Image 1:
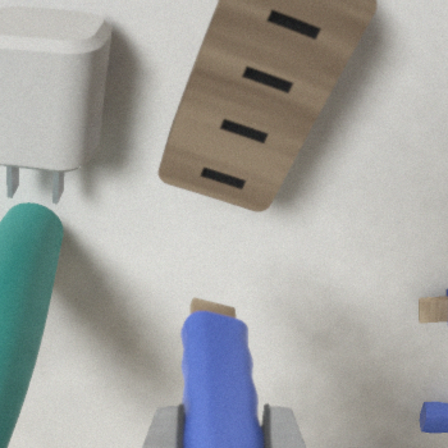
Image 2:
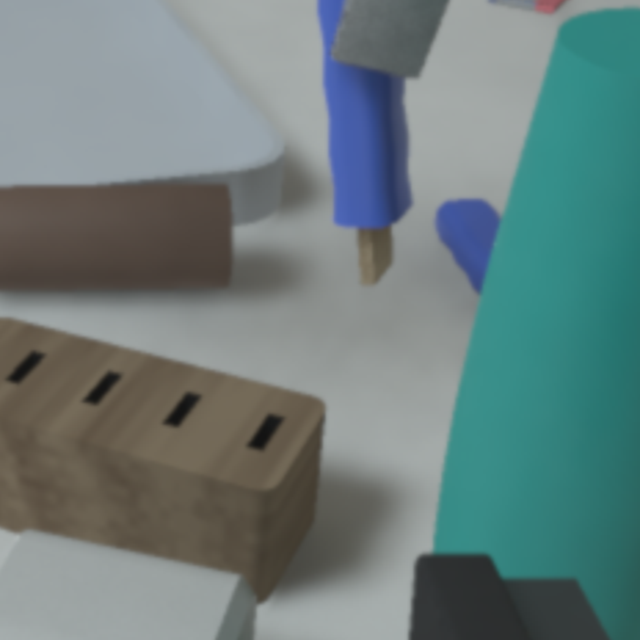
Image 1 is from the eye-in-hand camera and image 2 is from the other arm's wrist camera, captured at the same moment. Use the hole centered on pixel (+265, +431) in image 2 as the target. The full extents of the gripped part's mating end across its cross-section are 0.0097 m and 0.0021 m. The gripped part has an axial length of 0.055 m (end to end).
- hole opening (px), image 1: (223, 178)
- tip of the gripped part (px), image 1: (212, 305)
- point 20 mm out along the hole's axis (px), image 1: (216, 229)
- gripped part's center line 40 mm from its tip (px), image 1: (223, 443)
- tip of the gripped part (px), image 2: (377, 274)
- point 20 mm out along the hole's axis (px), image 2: (274, 320)
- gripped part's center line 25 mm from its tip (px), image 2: (366, 107)
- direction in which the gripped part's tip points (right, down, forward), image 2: [0.13, 0.92, 0.36]
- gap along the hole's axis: 29.1 mm
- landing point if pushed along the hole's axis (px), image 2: (358, 439)
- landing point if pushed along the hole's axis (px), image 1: (222, 225)
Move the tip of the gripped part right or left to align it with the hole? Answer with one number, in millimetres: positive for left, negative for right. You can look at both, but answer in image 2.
14.2
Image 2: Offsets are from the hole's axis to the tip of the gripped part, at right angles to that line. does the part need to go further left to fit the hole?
yes
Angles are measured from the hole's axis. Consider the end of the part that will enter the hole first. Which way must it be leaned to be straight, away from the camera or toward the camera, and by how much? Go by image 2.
Away from the camera, 7°
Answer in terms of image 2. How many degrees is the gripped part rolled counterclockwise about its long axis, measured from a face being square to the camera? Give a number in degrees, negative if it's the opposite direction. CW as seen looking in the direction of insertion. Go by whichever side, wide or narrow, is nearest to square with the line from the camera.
-18
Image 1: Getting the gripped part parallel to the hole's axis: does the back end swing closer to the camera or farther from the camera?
farther
